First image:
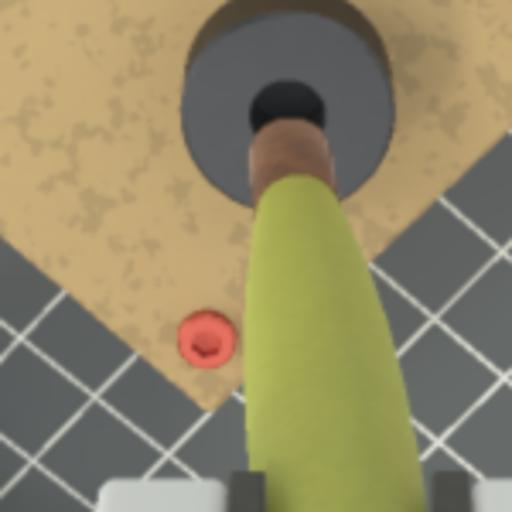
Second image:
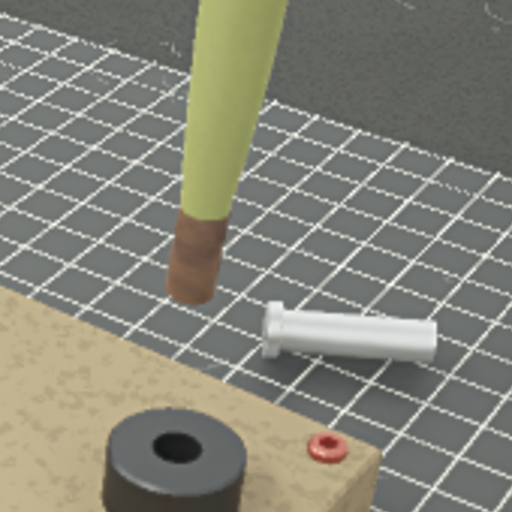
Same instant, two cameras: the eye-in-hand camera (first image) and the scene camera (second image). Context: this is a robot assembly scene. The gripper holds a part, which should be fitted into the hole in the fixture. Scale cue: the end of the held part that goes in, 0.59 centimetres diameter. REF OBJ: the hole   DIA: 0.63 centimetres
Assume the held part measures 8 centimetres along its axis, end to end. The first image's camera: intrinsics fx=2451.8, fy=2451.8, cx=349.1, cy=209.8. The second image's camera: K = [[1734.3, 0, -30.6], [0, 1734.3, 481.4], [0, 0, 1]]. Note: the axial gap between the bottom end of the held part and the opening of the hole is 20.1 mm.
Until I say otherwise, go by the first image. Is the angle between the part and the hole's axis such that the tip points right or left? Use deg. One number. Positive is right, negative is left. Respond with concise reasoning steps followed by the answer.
Tip at (290,155)
50 mm back along its center line: (337,481)
If it were straight, that would be at (288,482)
The difference has a component of 48.8 px right
At about 18.91 px/mm, that's 48.8 / 18.91 = 2.6 mm
Its rear end leans asin(2.6 / 50) = 3° that way, so its tip points left
=> -3

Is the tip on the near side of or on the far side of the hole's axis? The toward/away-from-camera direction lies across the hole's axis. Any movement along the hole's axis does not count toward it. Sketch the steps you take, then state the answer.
The first image: tip at (290,155), hole at (287,116)
The second image: tip at (189,291), hole at (177,447)
Let g be the gap along the axis, d the offset away from the first image's camera, and s the offset to the right in the first image
s ≈ 0.2 mm
In the first image it looks 2.8 mm out along the axis: 0.33 g + 0.94 d = 2.8
In the second image it looks 18.3 mm out along the axis: 0.79 g - 0.59 d + 0.17 s = 18.3
Solving: g = 20.1 mm, d = -4.1 mm
=> Near side
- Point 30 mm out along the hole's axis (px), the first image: (286,260)
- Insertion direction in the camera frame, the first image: [-0.02, -0.37, 0.93]
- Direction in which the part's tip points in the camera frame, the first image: [-0.07, -0.36, 0.93]
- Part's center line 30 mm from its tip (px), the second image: (233,53)
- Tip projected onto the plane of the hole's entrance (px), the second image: (172,427)
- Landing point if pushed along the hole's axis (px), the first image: (290,68)
